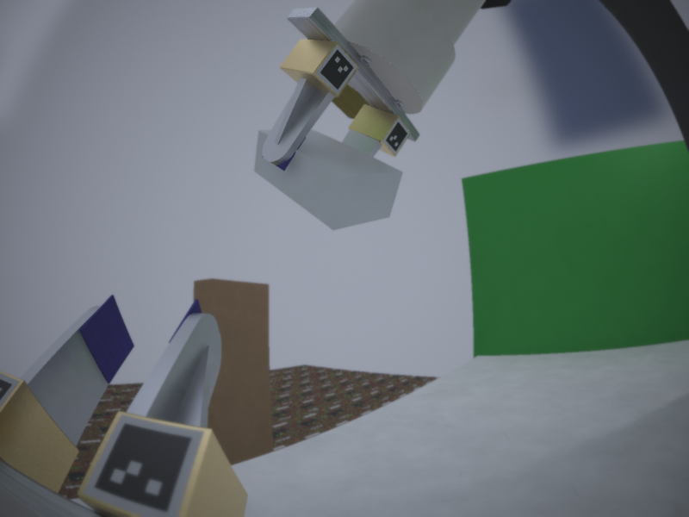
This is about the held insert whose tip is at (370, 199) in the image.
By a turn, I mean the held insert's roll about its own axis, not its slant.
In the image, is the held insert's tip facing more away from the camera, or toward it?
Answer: Toward

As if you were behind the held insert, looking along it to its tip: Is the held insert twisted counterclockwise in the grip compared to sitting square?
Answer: No

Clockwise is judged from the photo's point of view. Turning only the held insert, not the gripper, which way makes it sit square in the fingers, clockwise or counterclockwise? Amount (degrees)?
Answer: Clockwise, 30°

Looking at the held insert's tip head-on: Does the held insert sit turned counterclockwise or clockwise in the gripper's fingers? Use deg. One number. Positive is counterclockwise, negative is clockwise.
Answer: 30

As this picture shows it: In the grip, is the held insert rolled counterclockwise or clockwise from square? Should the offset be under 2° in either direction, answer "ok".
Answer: Counterclockwise
